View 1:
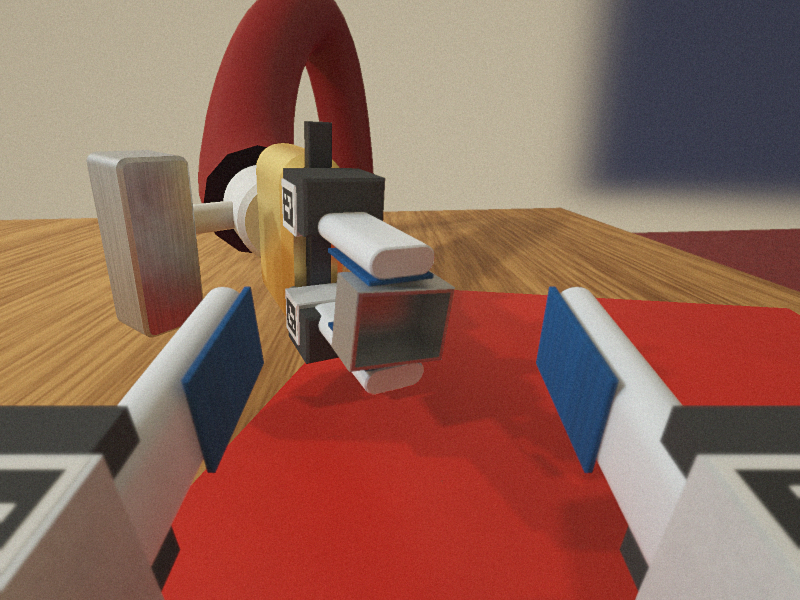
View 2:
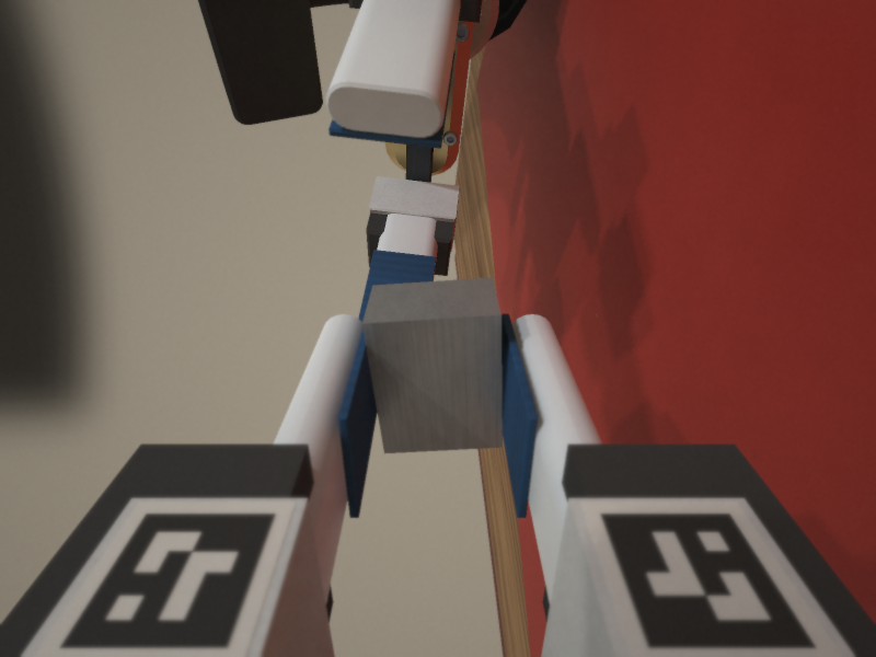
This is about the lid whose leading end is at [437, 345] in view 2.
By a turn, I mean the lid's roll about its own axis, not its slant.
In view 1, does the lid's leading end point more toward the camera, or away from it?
toward
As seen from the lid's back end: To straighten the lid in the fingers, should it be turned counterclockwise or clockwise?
clockwise
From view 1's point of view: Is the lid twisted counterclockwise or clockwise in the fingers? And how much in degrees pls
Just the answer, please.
clockwise, 4°
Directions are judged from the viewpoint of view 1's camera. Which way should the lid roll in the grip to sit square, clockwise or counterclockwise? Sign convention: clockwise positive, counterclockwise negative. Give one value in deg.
-4
